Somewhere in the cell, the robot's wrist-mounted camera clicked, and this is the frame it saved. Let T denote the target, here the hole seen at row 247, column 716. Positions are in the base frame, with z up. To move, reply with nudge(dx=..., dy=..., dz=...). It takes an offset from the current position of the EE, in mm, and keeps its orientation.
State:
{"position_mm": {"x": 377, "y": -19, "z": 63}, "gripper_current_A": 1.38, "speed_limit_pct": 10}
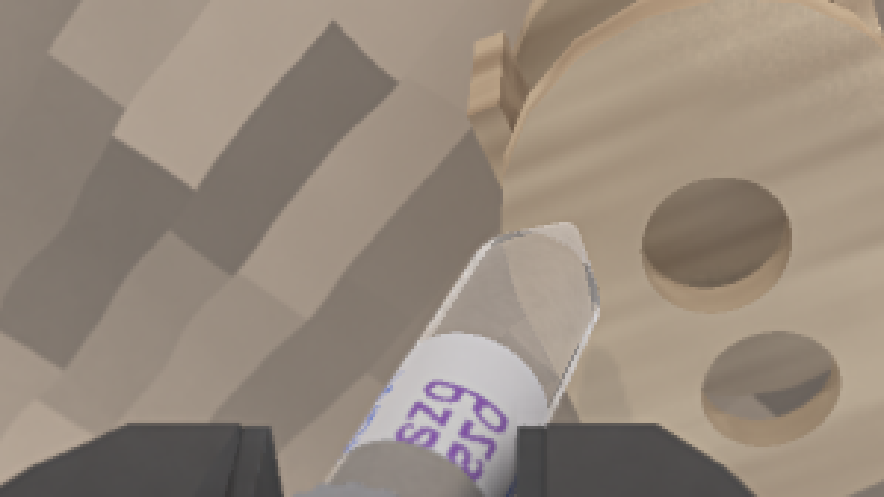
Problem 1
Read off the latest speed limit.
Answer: 10%
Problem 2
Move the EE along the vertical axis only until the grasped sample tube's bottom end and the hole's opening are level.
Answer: nudge(dx=0, dy=0, dz=-8)
